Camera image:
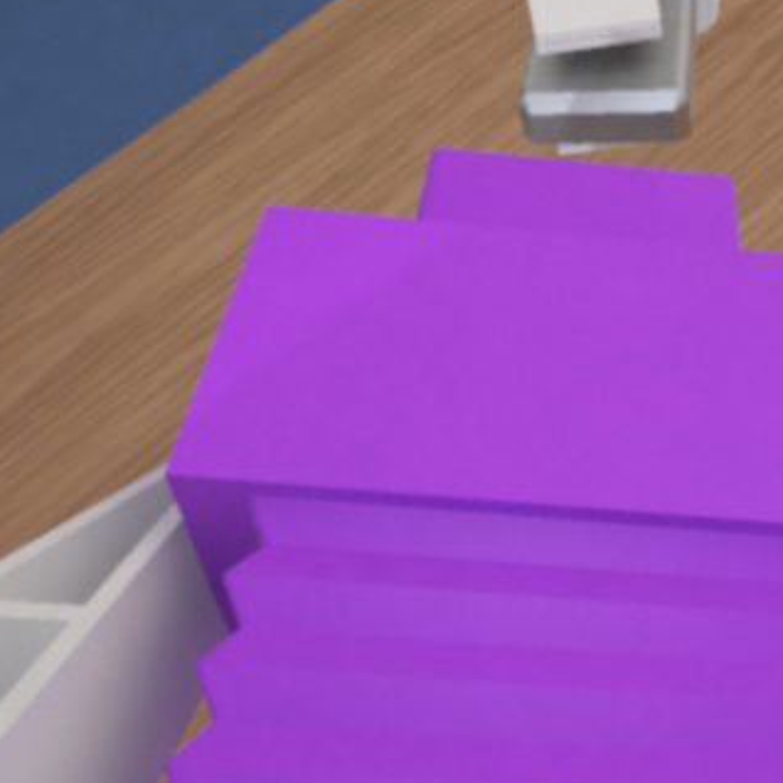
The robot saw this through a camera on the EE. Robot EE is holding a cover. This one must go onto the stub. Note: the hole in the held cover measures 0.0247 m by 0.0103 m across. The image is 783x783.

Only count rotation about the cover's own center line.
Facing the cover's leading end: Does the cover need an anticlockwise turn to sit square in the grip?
No
